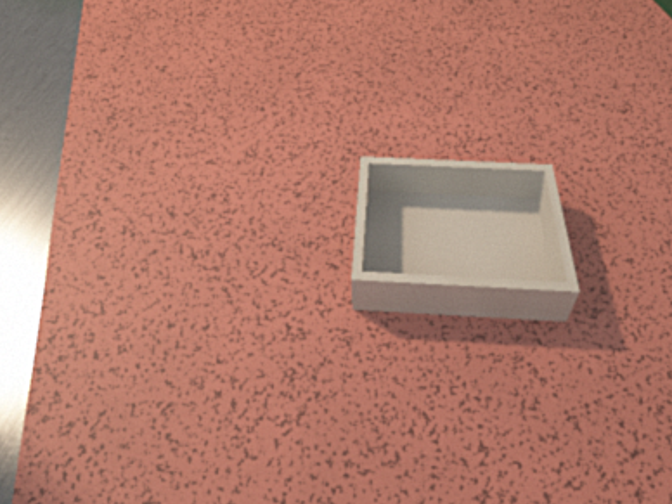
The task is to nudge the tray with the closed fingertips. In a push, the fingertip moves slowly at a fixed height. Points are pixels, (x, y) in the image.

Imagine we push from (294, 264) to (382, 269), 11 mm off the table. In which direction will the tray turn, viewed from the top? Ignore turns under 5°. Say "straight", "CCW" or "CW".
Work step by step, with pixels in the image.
In the image, it goes mostly right.
The center of mass is at (456, 238).
The push's line passes below the center of mass.
Pushing right, below the center of mass, turns it counterclockwise.
Answer: CCW
